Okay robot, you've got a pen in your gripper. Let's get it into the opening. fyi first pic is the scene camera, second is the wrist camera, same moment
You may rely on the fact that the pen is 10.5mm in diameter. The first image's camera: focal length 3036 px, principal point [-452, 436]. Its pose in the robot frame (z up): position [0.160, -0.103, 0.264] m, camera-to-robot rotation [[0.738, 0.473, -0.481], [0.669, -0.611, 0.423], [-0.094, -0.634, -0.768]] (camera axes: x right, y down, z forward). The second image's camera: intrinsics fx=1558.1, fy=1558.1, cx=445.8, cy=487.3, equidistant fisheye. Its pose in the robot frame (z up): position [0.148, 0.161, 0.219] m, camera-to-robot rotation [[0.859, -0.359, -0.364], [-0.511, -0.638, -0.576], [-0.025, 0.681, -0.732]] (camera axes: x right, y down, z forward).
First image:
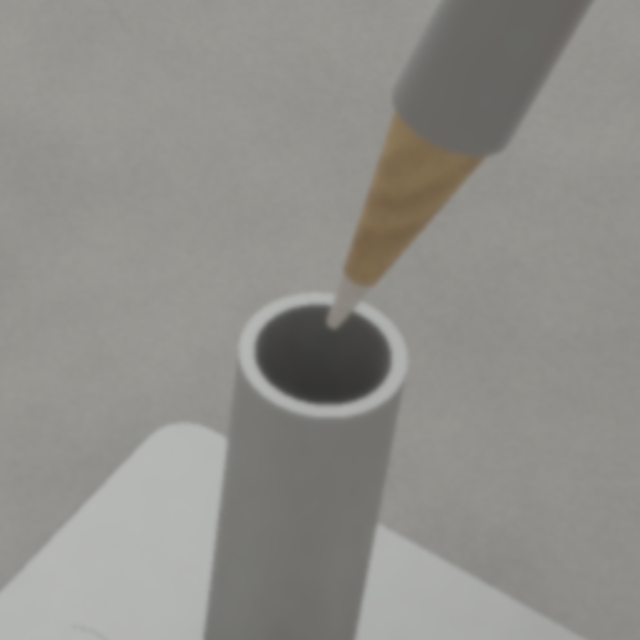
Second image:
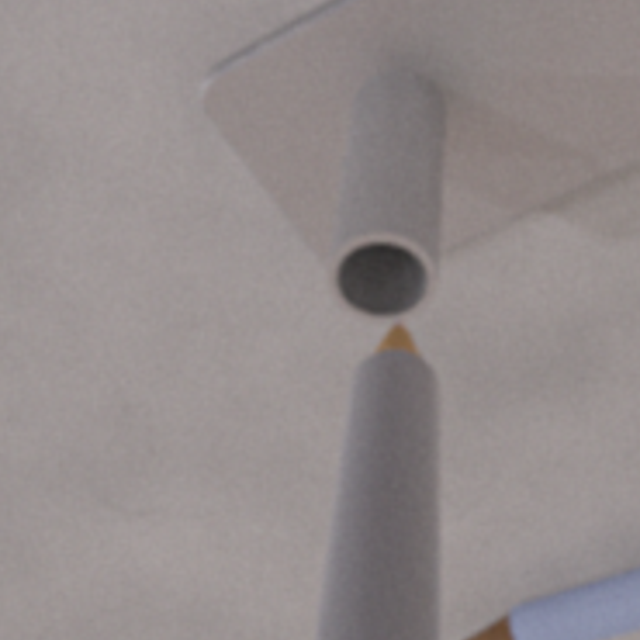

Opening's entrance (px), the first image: [322, 354]
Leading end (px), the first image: [332, 324]
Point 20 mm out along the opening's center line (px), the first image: [346, 201]
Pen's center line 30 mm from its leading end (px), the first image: [478, 66]
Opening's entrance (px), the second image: [382, 280]
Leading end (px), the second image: [399, 321]
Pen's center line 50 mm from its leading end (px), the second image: [388, 484]
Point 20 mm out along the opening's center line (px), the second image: [372, 374]
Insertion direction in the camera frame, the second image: [0.03, -0.68, 0.73]
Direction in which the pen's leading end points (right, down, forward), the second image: [0.00, -0.42, 0.91]
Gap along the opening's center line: 7.4 mm
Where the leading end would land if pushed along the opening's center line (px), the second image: [402, 287]
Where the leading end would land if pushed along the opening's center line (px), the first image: [323, 378]

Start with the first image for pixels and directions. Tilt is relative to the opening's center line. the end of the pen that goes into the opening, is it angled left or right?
left

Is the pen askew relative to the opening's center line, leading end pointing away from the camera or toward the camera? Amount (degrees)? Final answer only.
Toward, 8 degrees

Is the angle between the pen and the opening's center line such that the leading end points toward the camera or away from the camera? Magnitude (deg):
Toward, 8 degrees

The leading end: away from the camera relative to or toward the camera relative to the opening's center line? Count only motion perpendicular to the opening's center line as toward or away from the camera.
Toward

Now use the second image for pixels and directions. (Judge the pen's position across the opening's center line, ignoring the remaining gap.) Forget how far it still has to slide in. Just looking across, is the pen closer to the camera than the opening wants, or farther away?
farther away

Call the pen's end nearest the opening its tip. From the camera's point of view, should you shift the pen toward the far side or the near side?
The near side
